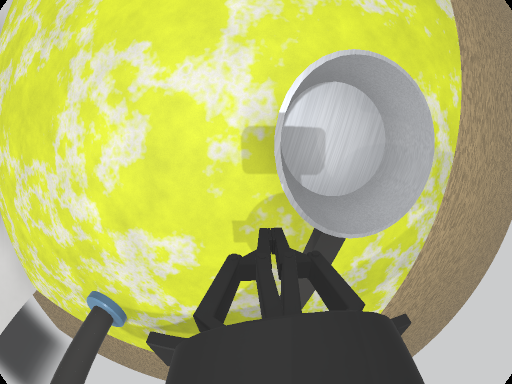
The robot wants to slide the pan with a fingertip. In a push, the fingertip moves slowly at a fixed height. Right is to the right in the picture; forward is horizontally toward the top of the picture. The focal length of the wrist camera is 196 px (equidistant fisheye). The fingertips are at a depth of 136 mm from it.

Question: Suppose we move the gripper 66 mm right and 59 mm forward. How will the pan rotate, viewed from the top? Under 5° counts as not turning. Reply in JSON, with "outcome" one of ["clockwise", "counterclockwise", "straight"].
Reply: {"outcome": "straight"}

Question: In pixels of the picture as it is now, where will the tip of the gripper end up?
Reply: (367, 155)

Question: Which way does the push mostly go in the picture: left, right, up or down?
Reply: right

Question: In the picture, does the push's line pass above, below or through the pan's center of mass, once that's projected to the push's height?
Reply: Through it
